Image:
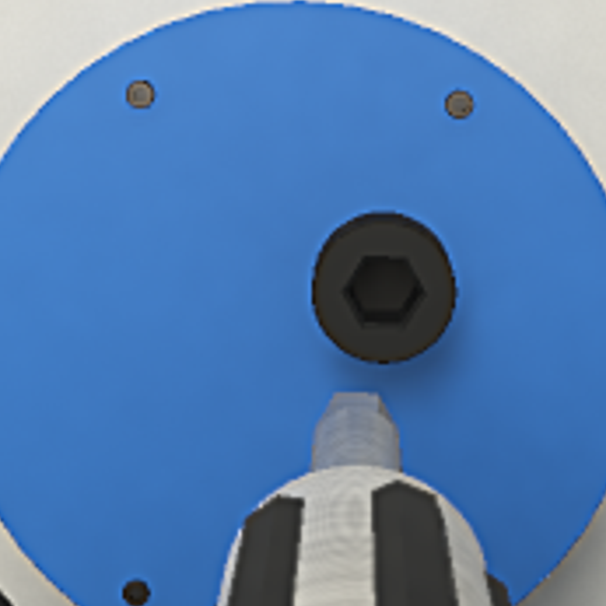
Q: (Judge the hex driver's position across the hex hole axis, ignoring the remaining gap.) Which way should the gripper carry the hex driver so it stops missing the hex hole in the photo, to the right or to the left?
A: It should carry it to the right.

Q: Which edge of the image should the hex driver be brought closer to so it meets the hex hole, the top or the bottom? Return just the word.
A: top
